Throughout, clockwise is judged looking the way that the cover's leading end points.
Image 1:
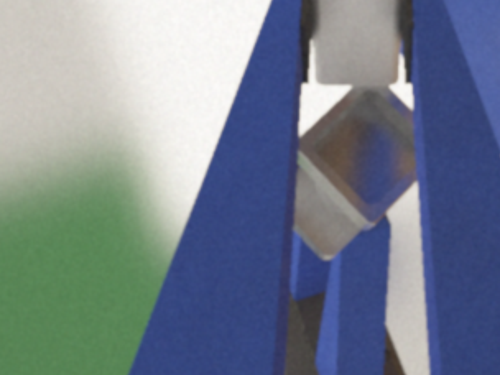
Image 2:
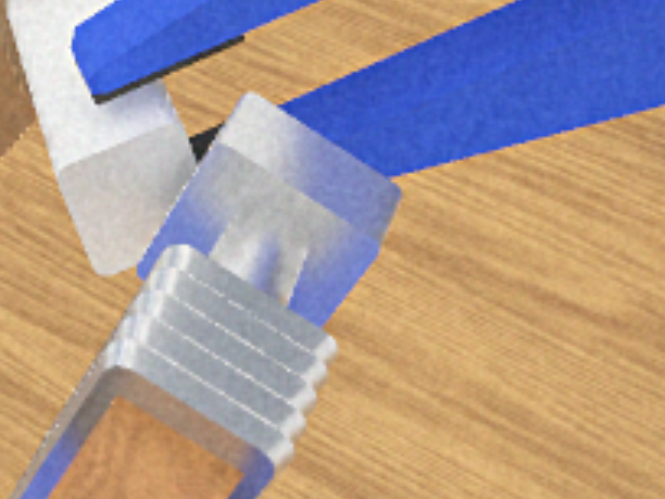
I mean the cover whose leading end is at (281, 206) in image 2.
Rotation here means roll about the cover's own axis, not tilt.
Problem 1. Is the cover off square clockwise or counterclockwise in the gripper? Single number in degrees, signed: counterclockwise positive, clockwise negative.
-25
